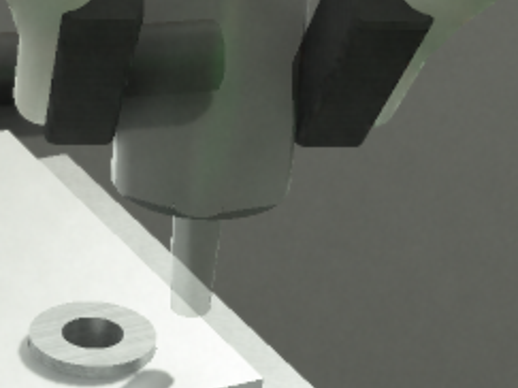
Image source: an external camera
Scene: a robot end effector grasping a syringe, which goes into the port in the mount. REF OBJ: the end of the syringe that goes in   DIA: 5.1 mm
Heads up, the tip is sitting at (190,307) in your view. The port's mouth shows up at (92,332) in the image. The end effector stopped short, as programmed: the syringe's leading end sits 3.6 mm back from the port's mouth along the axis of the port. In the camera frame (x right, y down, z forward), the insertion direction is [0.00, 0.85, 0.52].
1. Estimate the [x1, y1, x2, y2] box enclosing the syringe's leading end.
[170, 298, 209, 317]
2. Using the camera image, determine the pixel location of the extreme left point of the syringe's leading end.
(170,306)
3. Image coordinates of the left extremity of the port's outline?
(61,330)
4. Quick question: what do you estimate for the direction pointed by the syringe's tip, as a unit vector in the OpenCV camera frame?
[-0.01, 0.85, 0.52]
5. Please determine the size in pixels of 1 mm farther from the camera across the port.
4.8
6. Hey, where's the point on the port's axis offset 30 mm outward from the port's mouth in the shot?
(106,70)
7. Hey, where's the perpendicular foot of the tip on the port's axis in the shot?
(94,303)
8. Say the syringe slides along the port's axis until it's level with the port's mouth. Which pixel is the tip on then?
(187,337)
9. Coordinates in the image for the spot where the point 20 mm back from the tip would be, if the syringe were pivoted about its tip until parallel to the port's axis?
(204,133)
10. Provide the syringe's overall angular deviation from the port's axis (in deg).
0.1
